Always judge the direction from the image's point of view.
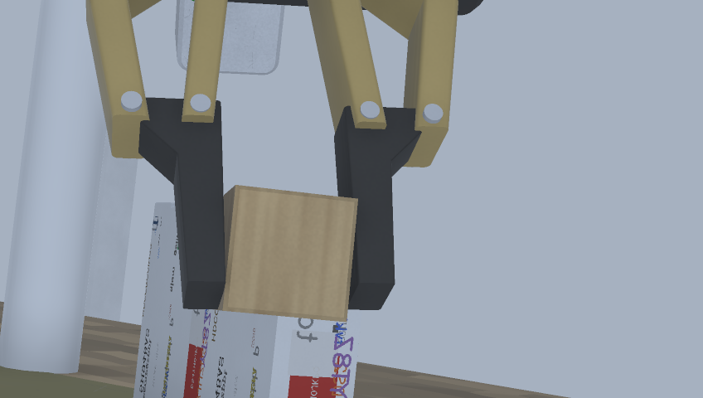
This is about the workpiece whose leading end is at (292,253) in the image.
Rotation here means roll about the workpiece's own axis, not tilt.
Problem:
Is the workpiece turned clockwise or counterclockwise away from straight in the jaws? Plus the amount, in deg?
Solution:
5 deg clockwise
